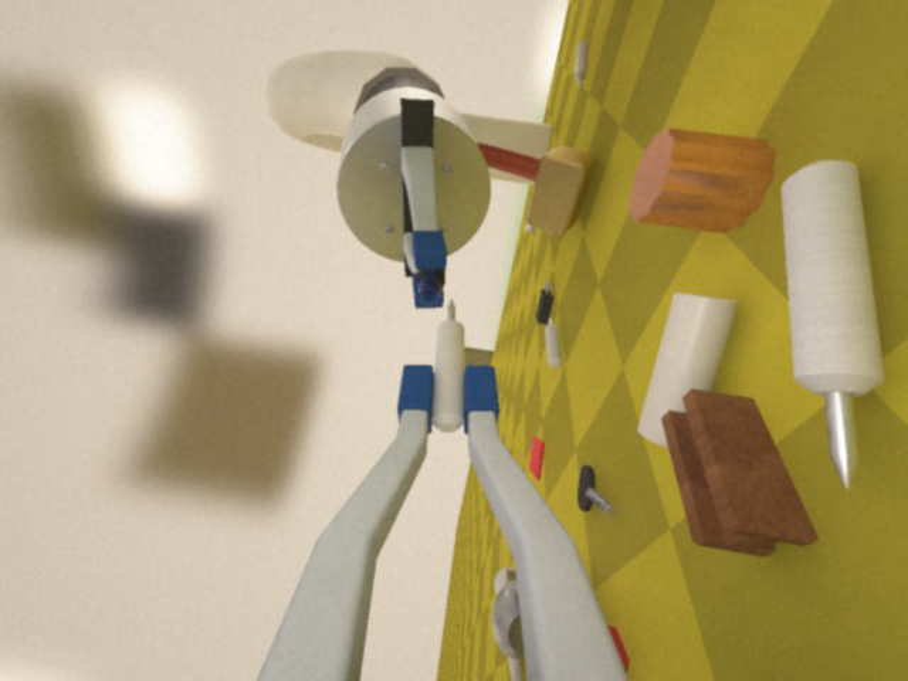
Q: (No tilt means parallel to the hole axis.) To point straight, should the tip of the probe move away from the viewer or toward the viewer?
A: away
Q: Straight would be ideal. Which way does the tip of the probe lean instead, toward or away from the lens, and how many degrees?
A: Toward the lens, 6.8°
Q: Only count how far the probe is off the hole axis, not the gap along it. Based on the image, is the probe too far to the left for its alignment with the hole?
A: No
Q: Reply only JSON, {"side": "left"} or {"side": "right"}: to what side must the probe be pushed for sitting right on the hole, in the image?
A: {"side": "left"}
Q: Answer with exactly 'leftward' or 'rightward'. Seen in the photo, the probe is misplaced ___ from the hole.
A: rightward
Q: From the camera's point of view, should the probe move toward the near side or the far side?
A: Toward the far side.
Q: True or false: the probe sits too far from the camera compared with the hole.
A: False
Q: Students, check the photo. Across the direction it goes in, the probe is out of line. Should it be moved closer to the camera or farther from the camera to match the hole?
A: Farther
